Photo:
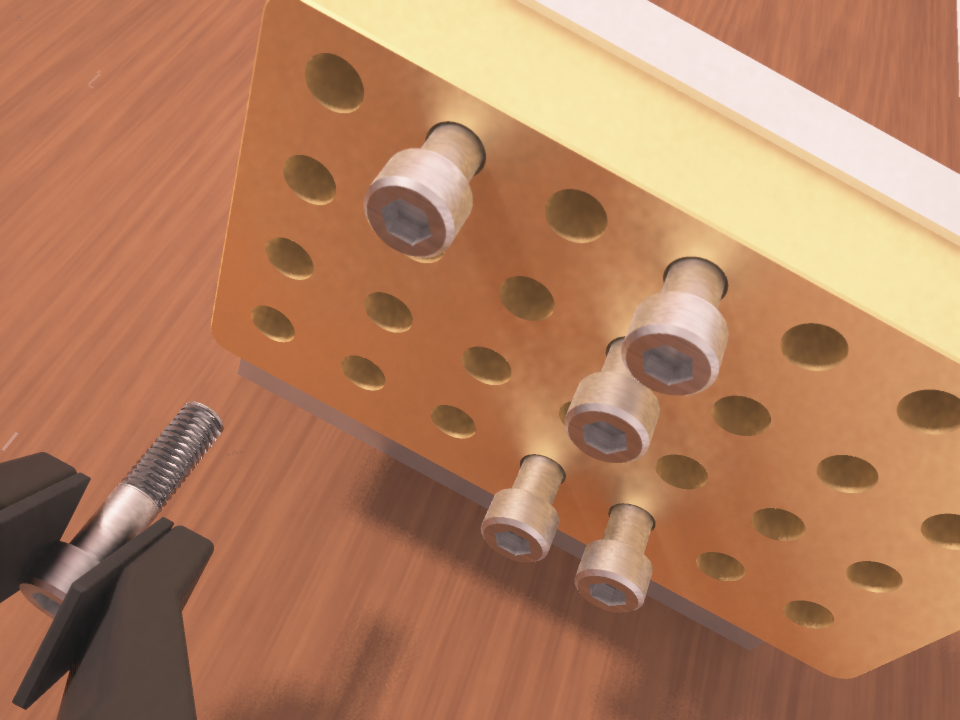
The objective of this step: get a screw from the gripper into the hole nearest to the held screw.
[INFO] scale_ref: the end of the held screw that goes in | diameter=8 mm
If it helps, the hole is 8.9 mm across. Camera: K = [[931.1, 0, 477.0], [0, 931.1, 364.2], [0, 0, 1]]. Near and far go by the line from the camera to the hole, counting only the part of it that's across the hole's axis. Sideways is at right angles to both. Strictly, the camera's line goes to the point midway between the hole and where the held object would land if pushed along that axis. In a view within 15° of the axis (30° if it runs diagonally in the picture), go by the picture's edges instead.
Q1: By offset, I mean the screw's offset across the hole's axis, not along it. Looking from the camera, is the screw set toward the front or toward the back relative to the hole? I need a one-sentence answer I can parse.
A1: It is set toward the back.

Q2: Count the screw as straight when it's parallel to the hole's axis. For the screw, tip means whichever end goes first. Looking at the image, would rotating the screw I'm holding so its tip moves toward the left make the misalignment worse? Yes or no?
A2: No

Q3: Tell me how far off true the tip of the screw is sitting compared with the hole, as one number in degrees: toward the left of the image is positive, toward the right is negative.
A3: -1.8°
